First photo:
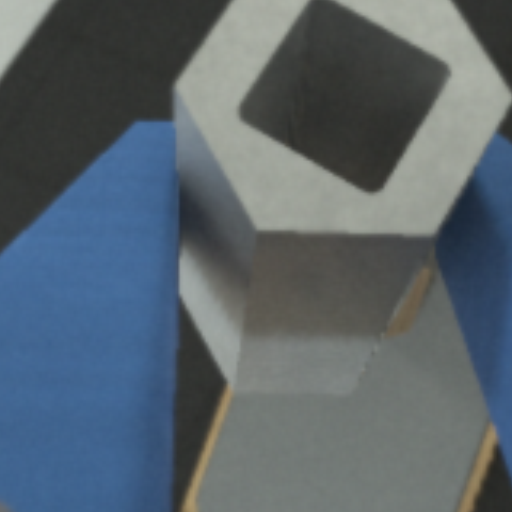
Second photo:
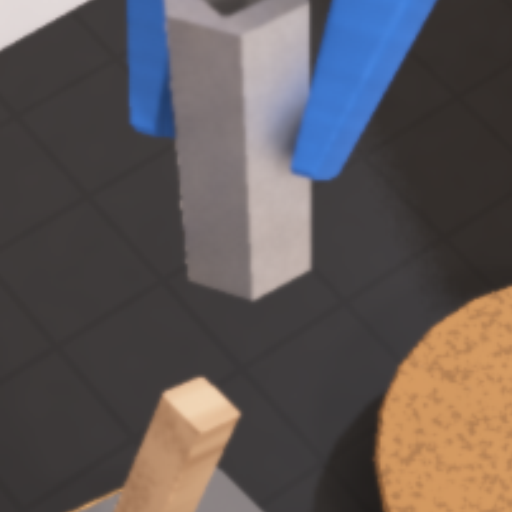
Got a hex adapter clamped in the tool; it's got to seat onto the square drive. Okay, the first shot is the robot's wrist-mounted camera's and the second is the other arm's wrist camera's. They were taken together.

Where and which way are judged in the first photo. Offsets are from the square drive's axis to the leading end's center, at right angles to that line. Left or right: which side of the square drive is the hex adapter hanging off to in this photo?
right
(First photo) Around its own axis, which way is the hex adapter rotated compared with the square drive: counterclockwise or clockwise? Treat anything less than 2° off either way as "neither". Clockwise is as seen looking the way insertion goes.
clockwise
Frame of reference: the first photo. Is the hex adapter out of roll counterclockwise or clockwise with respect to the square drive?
clockwise
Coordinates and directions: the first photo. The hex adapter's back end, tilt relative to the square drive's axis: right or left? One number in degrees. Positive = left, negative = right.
-16
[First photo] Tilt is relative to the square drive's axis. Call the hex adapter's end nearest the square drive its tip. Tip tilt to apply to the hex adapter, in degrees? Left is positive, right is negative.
-16°
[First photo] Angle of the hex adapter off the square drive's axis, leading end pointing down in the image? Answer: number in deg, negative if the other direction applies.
16
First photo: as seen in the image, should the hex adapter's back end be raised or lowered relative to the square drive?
it should be lowered.
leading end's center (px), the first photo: [292, 295]
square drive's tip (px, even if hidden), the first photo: [323, 295]
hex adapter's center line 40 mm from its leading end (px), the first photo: [334, 132]
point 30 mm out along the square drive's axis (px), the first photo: [259, 299]
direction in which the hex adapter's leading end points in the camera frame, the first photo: [-0.06, 0.37, 0.93]
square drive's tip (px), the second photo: [201, 404]
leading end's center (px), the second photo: [246, 251]
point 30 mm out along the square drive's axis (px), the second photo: [265, 259]
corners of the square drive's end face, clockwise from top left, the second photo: [161, 393], [202, 376], [241, 414], [201, 433]
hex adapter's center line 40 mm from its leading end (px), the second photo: [236, 27]
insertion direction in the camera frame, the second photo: [-0.33, 0.64, 0.69]
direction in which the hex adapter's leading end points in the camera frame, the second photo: [0.04, 0.57, 0.82]
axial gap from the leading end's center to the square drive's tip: 29.9 mm
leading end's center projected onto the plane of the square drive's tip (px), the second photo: [184, 395]
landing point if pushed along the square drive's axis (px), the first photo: [350, 291]
